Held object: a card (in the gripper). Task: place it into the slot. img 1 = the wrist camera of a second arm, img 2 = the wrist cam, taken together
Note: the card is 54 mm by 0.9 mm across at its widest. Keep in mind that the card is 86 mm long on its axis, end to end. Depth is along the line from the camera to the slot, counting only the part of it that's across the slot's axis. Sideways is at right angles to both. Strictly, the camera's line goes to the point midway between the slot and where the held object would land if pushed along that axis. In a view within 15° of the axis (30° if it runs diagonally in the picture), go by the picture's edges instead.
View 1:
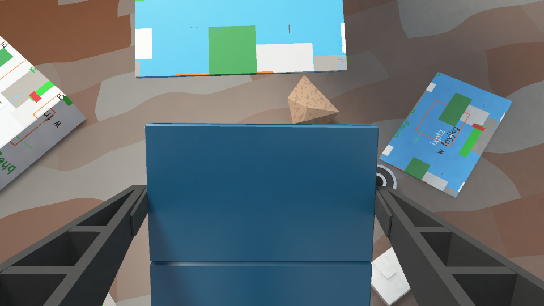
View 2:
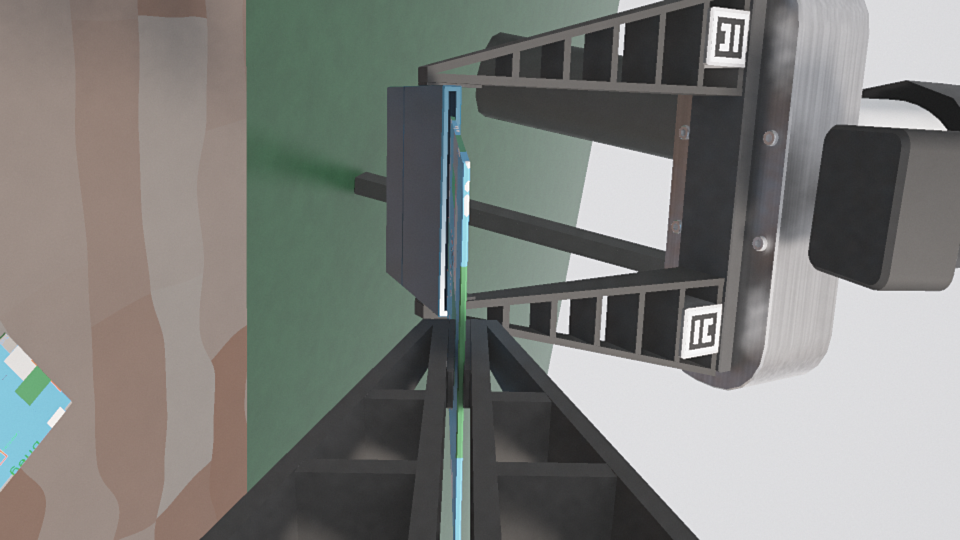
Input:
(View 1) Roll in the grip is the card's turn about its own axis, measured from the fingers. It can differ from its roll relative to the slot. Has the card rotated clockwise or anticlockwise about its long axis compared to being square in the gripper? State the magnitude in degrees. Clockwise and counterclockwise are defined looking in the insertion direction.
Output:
0 degrees
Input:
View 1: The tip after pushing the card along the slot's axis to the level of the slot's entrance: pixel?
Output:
x=242, y=122
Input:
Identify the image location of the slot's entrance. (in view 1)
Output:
x=262, y=124
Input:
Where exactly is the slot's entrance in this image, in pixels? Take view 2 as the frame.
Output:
x=450, y=204
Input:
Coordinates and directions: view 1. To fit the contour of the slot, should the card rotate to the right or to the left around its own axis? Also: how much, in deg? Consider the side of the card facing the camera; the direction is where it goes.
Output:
Left, 1 degree
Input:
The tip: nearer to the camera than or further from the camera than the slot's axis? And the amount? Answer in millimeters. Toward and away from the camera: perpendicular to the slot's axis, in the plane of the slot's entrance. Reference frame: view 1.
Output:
Further, 4.0 mm
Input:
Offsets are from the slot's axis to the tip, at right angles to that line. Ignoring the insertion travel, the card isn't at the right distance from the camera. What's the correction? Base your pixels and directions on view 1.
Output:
Bring it closer to the camera.
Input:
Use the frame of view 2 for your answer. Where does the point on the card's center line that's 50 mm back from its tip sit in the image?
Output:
x=455, y=292
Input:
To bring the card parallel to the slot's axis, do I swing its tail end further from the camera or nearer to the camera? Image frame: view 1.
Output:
Nearer
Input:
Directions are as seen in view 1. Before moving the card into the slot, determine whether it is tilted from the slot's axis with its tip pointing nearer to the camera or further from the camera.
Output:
Nearer
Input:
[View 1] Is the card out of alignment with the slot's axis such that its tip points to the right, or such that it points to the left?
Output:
Right
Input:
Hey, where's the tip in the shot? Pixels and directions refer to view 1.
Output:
x=242, y=74
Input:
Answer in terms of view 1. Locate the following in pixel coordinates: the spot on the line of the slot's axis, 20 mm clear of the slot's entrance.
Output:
x=263, y=42
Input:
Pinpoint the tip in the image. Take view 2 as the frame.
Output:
x=450, y=233
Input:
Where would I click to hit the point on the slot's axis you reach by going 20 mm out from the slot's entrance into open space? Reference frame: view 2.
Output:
x=477, y=215
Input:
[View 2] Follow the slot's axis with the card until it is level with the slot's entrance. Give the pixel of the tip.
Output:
x=434, y=225
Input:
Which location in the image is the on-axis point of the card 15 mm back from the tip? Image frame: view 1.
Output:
x=240, y=19
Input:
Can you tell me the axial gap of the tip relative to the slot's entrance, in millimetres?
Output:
12.3 mm
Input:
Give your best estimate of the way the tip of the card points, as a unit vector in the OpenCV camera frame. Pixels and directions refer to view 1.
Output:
[0.04, 0.99, -0.14]
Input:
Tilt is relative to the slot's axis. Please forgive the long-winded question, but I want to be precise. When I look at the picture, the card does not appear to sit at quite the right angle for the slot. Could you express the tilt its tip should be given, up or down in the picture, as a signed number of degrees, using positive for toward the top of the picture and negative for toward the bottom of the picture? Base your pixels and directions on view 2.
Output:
-9°
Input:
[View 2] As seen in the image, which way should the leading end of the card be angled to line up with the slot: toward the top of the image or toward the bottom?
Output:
bottom
